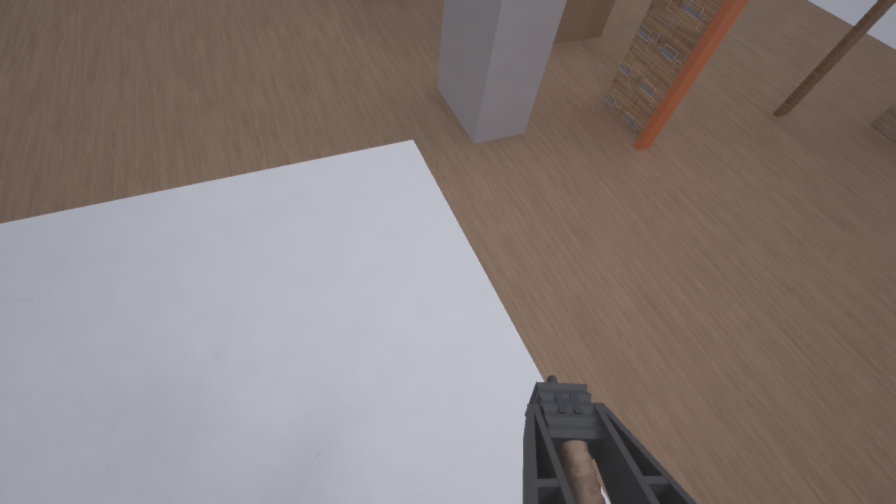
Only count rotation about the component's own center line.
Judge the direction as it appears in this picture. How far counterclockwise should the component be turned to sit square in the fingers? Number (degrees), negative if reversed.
5
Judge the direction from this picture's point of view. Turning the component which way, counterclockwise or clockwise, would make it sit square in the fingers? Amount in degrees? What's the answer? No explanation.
5° counterclockwise
